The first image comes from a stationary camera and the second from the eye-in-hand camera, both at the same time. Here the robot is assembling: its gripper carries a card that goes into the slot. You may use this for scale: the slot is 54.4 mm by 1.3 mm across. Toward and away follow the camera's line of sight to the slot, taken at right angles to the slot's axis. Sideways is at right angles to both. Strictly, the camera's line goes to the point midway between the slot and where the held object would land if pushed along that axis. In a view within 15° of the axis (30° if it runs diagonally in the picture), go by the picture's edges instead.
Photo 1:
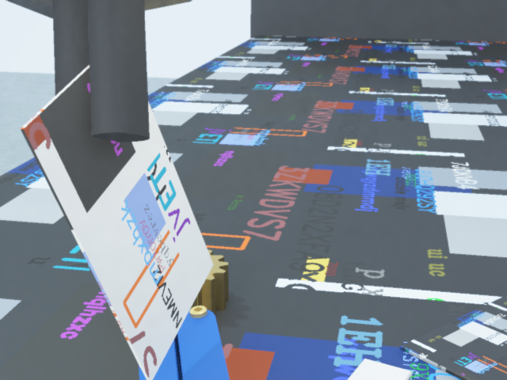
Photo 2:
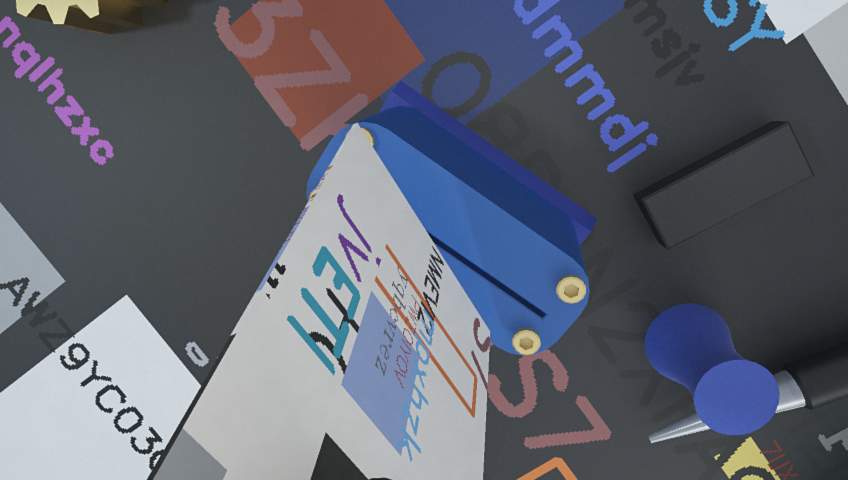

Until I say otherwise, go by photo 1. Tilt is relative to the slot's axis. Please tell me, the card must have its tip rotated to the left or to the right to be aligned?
To the left.

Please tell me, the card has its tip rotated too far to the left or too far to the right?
Too far to the right.

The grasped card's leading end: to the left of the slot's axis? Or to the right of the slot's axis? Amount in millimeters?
Right, 3.7 mm

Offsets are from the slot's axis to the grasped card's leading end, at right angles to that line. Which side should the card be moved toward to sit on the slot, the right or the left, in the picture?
left

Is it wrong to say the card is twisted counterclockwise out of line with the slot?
Yes

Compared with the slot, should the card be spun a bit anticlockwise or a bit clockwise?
anticlockwise

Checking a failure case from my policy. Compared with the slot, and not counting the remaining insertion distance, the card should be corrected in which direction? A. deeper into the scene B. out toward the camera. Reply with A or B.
B

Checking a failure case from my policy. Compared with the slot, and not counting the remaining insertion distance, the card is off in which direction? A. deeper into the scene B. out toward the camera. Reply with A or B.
A

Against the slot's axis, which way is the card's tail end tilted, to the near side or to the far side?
Near side

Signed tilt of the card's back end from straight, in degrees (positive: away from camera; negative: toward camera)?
-10°
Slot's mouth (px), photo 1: (178, 358)
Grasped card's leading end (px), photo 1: (183, 319)
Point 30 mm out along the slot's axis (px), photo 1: (164, 272)
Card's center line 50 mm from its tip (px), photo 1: (126, 190)
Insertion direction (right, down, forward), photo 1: [0.11, 0.94, 0.31]
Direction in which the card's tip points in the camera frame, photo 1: [0.28, 0.82, 0.49]
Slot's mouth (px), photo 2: (443, 246)
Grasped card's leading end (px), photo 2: (428, 237)
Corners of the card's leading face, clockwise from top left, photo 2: (357, 130), (361, 128), (487, 326), (483, 327)
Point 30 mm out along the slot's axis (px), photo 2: (419, 301)
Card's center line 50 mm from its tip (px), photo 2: (382, 446)
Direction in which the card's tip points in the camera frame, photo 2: [0.13, -0.55, 0.83]
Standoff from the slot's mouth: 11.0 mm
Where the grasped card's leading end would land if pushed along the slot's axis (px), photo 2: (436, 222)
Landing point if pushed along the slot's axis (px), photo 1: (188, 349)

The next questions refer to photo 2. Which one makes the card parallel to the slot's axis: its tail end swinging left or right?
Left

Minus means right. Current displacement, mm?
3.7 mm

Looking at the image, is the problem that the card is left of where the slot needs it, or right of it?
It's left of it.
